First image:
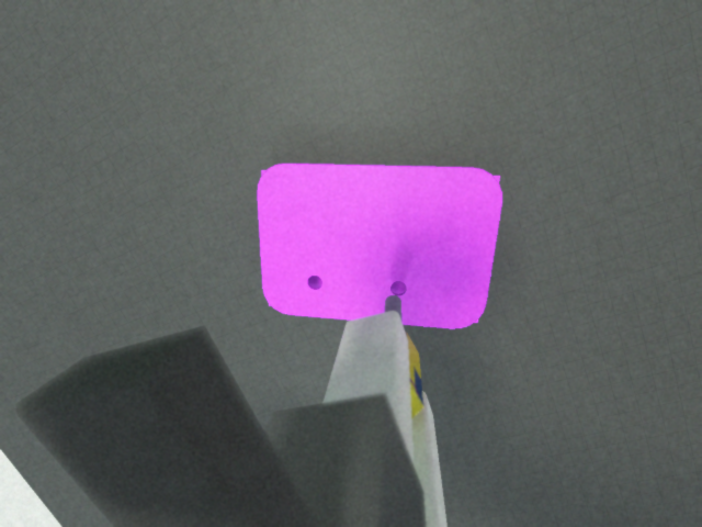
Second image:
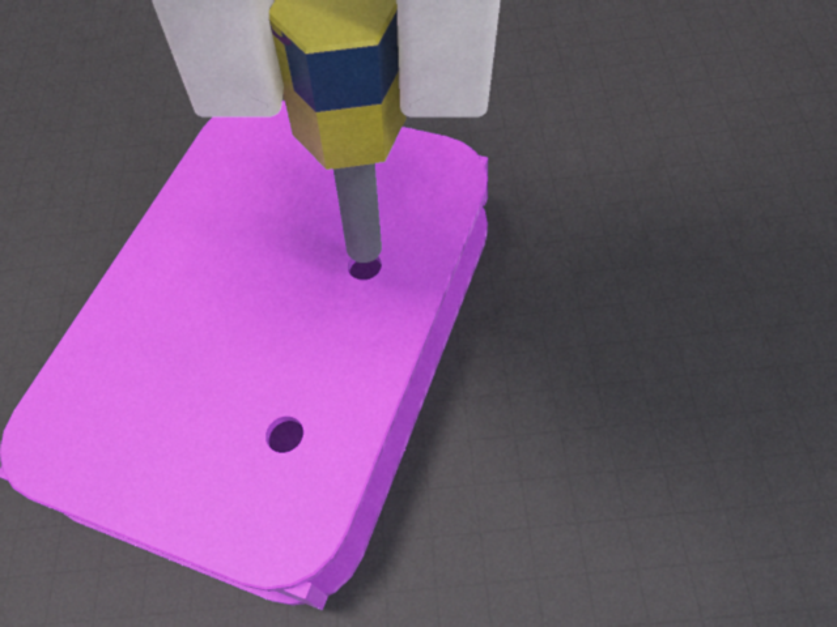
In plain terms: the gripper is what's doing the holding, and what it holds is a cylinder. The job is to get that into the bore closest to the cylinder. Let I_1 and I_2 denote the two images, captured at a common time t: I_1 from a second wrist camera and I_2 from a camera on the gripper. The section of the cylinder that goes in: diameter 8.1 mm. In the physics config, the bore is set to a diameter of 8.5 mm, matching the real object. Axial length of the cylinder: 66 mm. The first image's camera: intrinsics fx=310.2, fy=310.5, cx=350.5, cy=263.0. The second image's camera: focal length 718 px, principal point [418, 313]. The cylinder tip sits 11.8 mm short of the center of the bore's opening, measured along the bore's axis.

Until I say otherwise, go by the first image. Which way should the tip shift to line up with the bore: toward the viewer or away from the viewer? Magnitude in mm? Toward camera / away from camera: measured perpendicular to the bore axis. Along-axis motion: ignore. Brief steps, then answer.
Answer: The first image: tip at [393, 301], bore at [398, 288]
The second image: tip at [364, 248], bore at [364, 265]
Let g be the gap along the axis, d the offset away from the first image's camera, and s the offset to the right in the first image
s ≈ -2.6 mm
In the first image it looks 6.6 mm out along the axis: 0.35 g + 0.94 d + 0.02 s = 6.6
In the second image it looks 3.7 mm out along the axis: 0.57 g - 0.43 d + 0.7 s = 3.7
Solving: g = 11.7 mm, d = 2.7 mm
So: Toward, 2.7 mm
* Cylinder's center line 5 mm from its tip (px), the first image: [393, 306]
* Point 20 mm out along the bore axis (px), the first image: [398, 303]
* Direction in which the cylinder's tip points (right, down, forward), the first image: [0.14, -0.36, 0.92]
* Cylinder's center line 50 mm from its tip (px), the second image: [343, 83]
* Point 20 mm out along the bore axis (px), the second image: [351, 215]
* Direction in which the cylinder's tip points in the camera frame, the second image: [0.00, 0.47, 0.89]
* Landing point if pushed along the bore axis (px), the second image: [371, 276]
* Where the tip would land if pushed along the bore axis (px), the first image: [393, 293]
